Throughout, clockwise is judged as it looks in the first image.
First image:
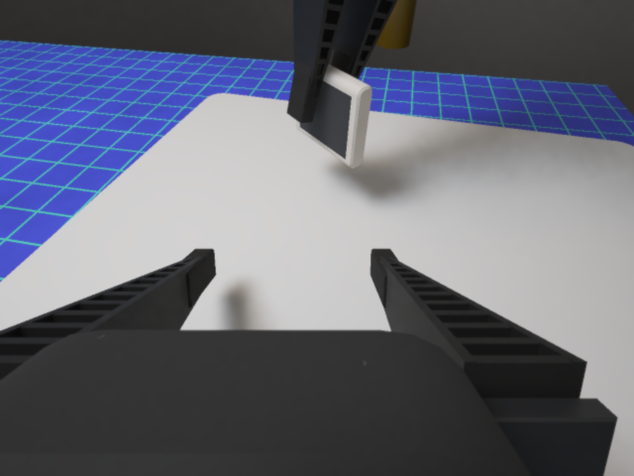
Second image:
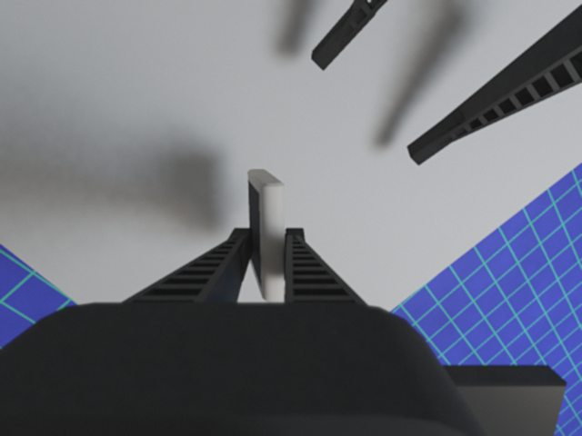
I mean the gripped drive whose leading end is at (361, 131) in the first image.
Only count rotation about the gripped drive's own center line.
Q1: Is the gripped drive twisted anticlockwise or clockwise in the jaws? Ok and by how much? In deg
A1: anticlockwise, 14 deg
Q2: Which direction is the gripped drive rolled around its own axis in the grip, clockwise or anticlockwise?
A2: anticlockwise
